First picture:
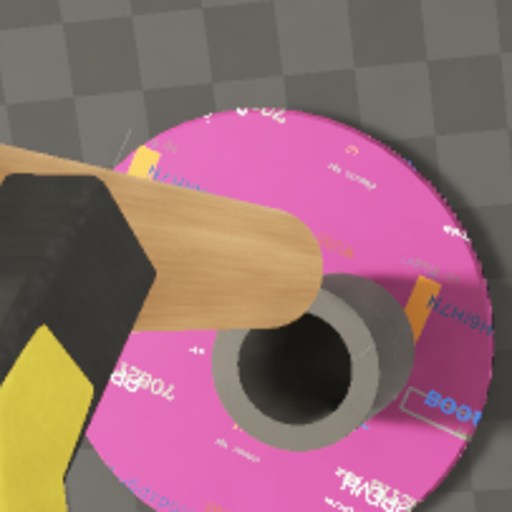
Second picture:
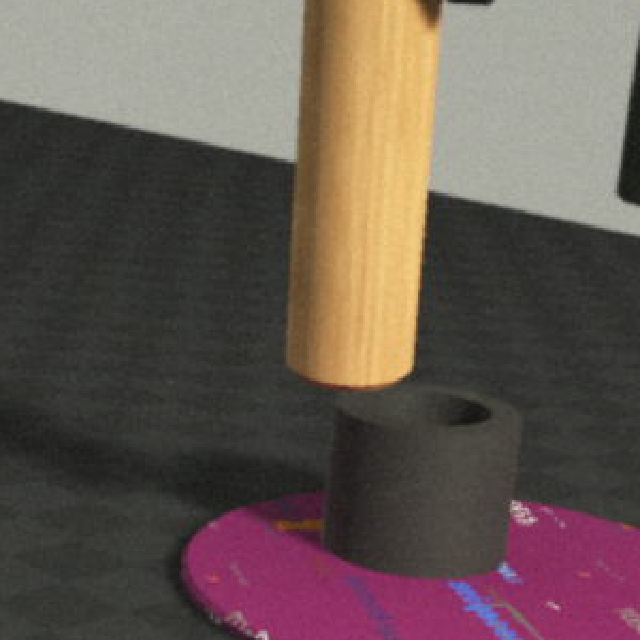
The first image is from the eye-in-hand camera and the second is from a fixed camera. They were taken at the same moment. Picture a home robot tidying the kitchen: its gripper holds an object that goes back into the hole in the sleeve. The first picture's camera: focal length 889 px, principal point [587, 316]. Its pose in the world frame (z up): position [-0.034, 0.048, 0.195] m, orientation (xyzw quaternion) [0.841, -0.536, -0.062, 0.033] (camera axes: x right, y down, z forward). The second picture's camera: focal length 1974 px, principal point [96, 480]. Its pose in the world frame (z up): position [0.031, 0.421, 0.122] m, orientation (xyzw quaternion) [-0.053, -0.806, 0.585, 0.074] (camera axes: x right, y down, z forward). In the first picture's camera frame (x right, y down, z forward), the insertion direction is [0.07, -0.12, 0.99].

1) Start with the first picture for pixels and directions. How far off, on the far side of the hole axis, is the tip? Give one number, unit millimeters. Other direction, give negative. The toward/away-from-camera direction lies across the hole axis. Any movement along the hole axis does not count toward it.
-6

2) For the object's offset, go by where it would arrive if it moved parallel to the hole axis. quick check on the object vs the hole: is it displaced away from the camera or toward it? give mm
toward the camera, 6 mm

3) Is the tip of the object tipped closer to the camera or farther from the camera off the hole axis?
closer

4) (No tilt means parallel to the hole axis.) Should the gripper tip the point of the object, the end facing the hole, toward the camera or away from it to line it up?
Away from it

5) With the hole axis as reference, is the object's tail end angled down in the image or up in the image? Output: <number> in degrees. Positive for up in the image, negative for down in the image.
8

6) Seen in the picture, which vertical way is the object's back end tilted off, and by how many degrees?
Up, 8°

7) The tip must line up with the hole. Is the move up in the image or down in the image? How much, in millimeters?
19 mm down
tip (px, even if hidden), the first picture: [272, 269]
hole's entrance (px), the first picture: [294, 368]
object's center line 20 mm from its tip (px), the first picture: [208, 262]
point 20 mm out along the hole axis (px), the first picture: [248, 389]
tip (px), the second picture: [348, 371]
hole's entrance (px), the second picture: [427, 407]
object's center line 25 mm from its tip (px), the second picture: [357, 233]
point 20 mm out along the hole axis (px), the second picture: [439, 298]
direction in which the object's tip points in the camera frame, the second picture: [-0.01, 0.90, 0.44]
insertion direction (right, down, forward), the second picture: [-0.06, 0.95, 0.30]
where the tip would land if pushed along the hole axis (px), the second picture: [343, 420]
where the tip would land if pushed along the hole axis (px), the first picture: [291, 265]
